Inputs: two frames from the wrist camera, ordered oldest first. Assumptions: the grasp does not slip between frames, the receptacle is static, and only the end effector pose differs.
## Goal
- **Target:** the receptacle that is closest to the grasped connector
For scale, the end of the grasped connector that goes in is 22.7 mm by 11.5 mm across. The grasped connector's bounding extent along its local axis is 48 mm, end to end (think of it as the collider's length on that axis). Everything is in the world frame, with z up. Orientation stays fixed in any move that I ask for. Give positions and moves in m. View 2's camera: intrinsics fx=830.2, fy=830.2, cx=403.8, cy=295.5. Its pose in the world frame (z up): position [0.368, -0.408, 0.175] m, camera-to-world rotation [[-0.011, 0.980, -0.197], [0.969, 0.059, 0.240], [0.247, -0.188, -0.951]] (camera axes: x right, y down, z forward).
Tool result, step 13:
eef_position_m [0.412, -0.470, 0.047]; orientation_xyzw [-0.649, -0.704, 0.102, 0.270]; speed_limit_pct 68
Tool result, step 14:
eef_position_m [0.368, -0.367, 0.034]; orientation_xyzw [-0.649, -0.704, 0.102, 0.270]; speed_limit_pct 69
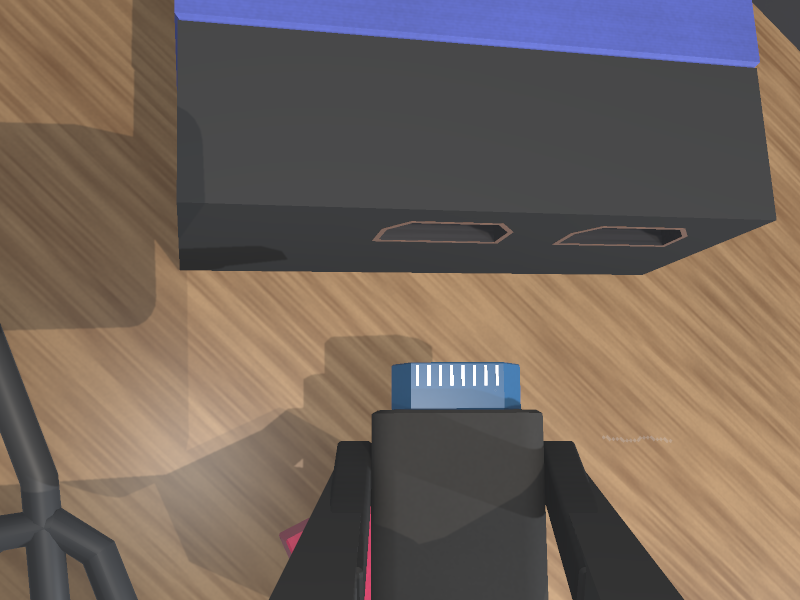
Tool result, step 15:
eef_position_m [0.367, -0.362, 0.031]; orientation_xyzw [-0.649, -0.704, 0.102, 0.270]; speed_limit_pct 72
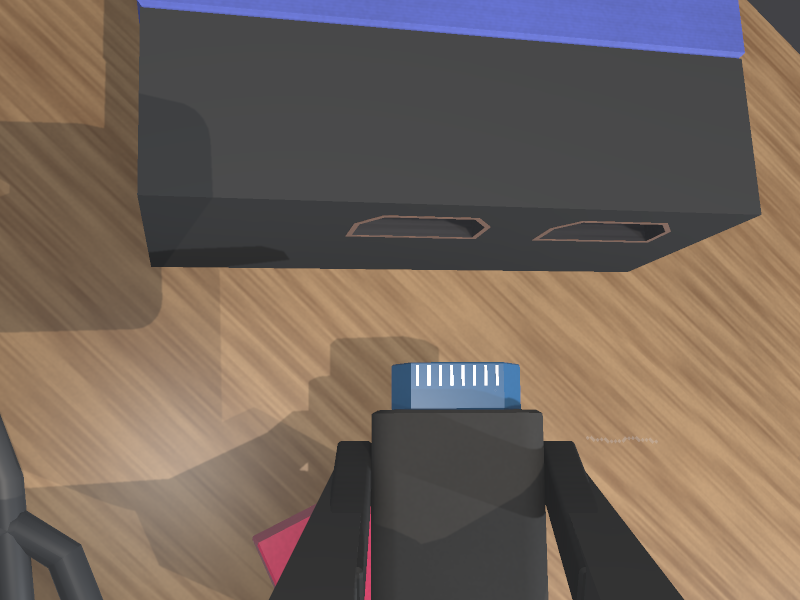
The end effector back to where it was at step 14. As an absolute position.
[0.368, -0.367, 0.034]
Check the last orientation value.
[-0.649, -0.704, 0.102, 0.270]
